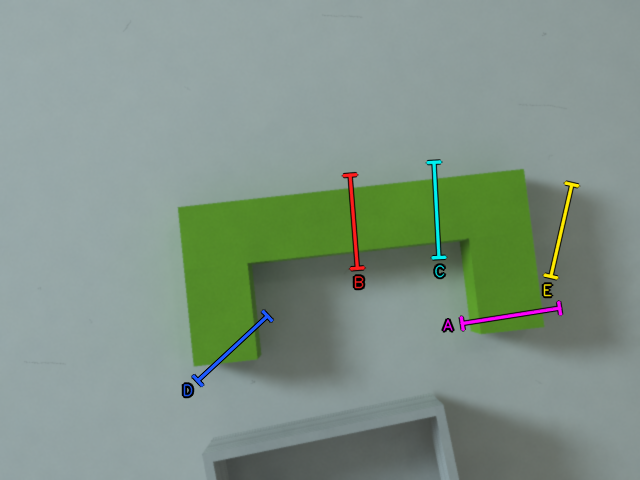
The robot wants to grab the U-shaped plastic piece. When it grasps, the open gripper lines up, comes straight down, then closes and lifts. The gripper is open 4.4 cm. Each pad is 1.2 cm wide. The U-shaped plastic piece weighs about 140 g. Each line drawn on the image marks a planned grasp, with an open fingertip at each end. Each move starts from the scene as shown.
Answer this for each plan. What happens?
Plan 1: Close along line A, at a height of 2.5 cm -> The fingers miss it, and close on air.
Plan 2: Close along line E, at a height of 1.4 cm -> A finger hits the U-shaped plastic piece on the way in.
